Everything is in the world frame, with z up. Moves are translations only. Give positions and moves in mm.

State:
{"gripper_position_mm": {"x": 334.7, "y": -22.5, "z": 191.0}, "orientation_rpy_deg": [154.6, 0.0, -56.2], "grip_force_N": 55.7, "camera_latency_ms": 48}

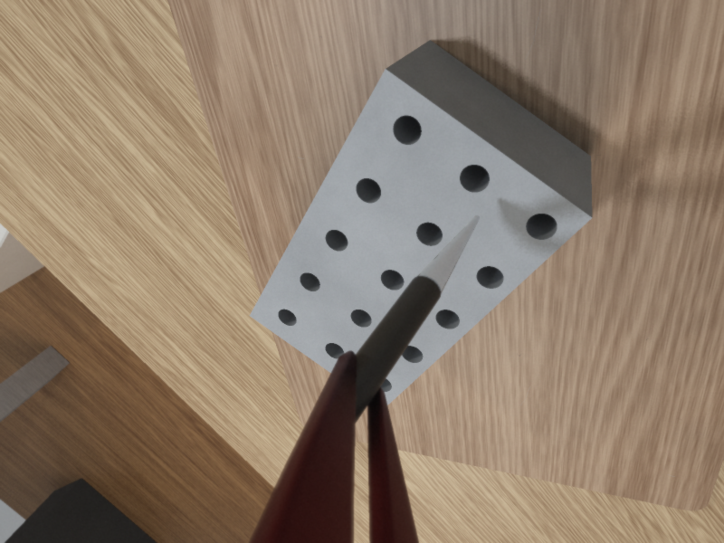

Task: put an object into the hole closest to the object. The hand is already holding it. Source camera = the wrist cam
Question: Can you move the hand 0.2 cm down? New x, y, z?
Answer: {"x": 334.7, "y": -22.5, "z": 189.0}
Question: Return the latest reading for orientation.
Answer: [154.6, 0.0, -56.2]
